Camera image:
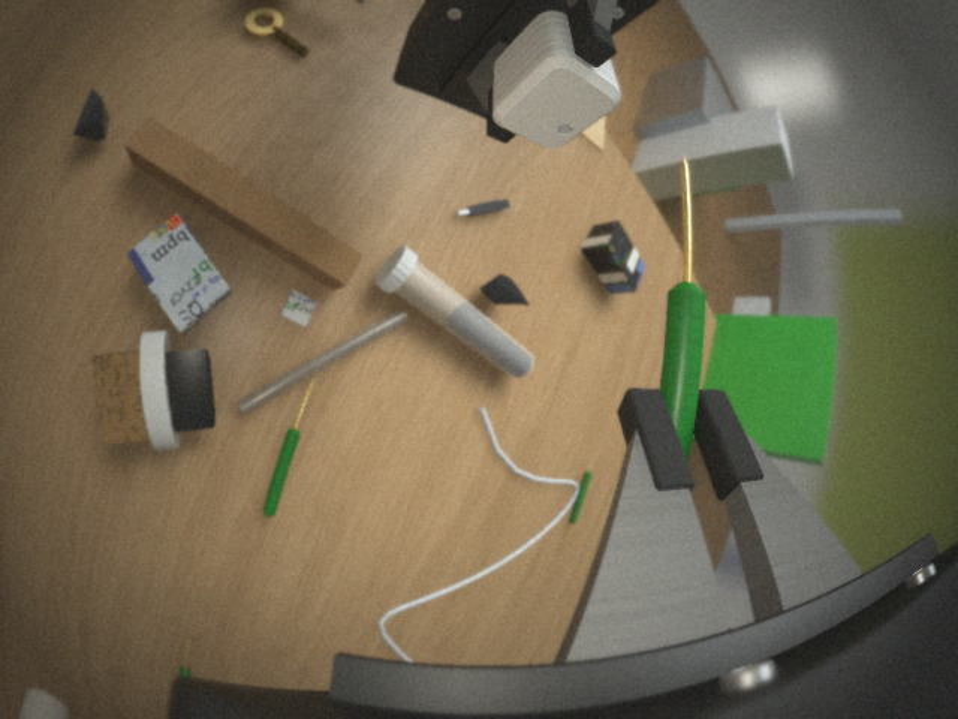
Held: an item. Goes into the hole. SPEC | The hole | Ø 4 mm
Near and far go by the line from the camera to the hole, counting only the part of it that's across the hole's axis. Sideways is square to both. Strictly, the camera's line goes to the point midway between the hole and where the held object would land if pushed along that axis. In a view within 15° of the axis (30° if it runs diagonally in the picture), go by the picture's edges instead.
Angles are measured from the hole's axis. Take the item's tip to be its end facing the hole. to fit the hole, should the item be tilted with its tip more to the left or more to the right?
left
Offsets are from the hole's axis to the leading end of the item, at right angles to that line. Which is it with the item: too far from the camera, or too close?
Too close to the camera, 4 mm.
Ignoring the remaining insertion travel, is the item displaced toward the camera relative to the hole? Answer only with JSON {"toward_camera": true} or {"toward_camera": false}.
{"toward_camera": true}
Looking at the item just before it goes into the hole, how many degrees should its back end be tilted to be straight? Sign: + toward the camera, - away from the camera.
+7°
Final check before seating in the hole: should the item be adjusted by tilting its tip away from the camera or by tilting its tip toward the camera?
It should be adjusted by tilting its tip 7° away from the camera.
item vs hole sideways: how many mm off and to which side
28 mm, right
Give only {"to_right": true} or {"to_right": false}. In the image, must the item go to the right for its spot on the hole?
{"to_right": false}
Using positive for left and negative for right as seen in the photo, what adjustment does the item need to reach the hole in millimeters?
+28 mm
